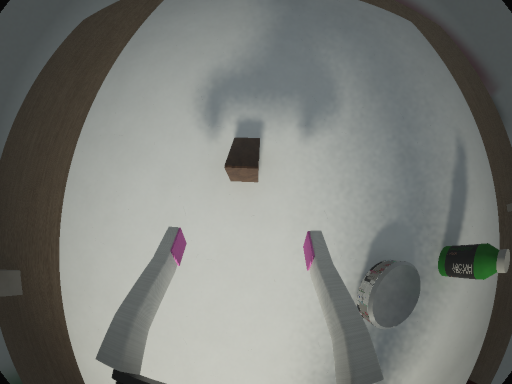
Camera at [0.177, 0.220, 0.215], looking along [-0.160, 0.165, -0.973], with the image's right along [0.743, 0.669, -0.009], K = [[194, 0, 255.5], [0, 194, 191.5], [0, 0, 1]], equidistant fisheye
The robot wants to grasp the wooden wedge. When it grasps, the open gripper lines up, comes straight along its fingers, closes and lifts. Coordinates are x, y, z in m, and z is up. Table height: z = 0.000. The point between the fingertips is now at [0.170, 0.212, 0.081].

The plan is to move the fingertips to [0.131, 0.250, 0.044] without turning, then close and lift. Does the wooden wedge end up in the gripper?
No.

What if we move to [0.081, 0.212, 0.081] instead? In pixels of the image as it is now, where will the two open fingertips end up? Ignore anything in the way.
[124, 162] and [213, 158]

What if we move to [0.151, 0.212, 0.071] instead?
[173, 218] and [282, 222]

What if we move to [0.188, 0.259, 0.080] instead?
[245, 204] and [357, 205]

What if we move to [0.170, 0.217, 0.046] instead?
[201, 232] and [298, 234]

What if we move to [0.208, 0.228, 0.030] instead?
[242, 251] and [330, 250]

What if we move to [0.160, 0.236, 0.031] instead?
[211, 210] and [300, 212]

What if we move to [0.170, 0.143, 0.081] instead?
[133, 293] and [238, 310]
